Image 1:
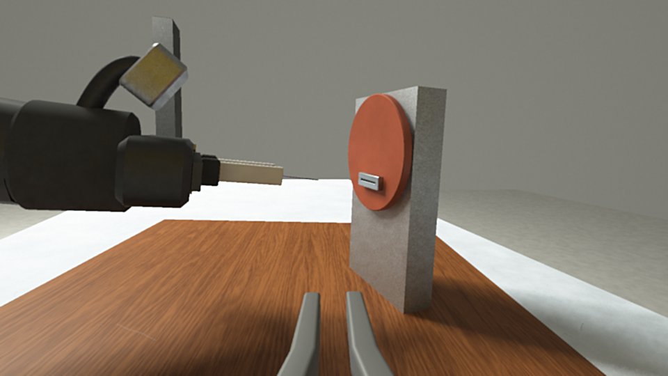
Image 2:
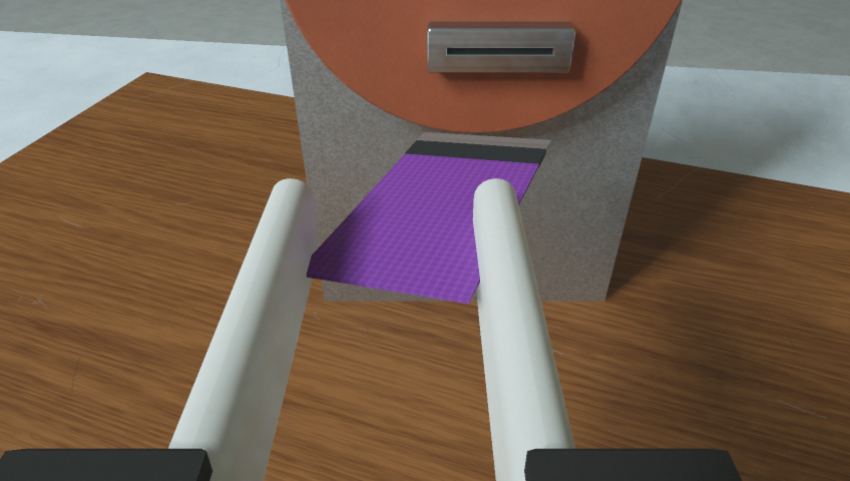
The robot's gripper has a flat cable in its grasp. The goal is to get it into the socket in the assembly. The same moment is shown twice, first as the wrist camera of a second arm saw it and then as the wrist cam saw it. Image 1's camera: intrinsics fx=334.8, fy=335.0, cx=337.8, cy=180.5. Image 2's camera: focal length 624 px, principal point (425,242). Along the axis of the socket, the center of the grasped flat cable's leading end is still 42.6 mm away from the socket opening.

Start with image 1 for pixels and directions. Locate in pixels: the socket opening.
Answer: (367,181)

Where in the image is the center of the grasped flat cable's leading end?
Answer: (318,180)

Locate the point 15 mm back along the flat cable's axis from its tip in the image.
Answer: (300,178)

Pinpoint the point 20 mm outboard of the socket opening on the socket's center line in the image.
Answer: (346,181)

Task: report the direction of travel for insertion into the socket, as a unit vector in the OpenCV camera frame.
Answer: [0.92, -0.02, 0.39]

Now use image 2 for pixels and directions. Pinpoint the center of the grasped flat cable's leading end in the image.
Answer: (485,138)

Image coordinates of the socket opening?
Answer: (500,51)

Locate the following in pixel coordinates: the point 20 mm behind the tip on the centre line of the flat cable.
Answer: (451,185)

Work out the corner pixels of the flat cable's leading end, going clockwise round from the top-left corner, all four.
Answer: (425,132), (549,139), (549,144), (425,136)

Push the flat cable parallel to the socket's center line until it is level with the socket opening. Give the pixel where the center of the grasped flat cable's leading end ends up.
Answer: (472,49)

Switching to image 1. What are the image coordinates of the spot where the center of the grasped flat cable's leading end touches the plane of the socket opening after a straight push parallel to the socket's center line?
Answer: (364,179)

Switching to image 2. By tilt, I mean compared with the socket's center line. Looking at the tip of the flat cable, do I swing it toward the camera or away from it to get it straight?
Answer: Toward

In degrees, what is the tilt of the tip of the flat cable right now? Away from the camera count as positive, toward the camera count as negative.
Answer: +10°

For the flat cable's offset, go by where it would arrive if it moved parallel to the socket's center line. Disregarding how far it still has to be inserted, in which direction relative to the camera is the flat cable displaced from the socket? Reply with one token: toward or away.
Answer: toward

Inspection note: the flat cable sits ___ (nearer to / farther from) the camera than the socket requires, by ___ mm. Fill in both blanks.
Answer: Nearer to, 2 mm

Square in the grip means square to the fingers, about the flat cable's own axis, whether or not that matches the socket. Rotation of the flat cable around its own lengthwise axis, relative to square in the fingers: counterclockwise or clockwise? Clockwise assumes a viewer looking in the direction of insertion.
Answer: counterclockwise

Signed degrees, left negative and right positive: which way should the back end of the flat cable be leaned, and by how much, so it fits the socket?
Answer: +19°

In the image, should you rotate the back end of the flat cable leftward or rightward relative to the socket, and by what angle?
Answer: Rightward, 19°

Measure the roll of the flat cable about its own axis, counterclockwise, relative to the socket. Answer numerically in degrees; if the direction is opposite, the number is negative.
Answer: 7

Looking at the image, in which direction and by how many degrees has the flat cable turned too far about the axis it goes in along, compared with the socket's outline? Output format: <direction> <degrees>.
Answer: counterclockwise 7

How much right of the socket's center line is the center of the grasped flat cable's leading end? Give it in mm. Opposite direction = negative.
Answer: -7

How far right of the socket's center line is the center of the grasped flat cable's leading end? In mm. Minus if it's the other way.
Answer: -7

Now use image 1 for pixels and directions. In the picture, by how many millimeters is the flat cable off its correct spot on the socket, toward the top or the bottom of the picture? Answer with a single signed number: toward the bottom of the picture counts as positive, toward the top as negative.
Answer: -1 mm
